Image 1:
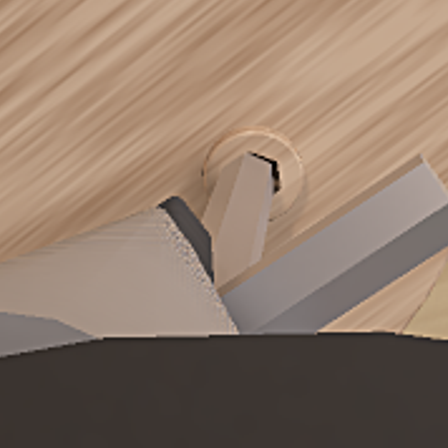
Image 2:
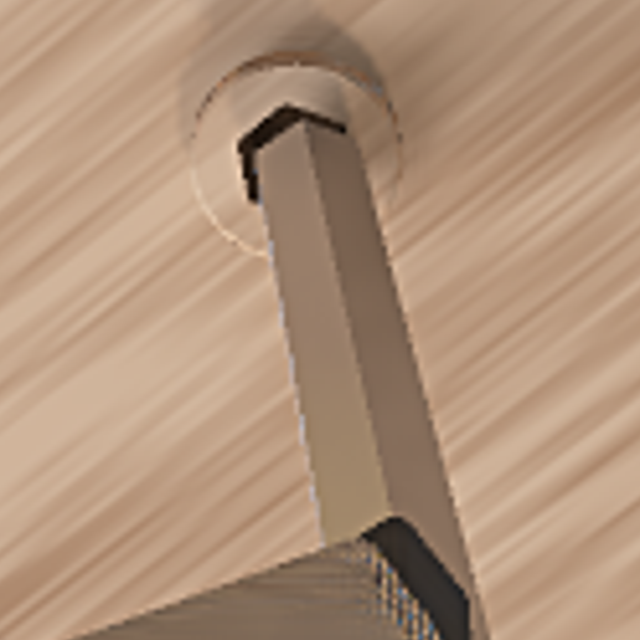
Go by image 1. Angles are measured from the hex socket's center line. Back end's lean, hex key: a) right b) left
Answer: b
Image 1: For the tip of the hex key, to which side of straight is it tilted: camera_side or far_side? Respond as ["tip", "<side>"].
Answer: ["tip", "far_side"]
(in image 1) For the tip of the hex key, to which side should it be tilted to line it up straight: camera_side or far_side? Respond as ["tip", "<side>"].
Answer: ["tip", "camera_side"]
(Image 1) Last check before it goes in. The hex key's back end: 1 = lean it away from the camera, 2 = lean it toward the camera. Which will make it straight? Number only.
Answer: 1
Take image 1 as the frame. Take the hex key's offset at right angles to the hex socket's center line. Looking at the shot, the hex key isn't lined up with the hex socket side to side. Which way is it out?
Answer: Left
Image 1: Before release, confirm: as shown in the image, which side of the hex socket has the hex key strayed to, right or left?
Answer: Left
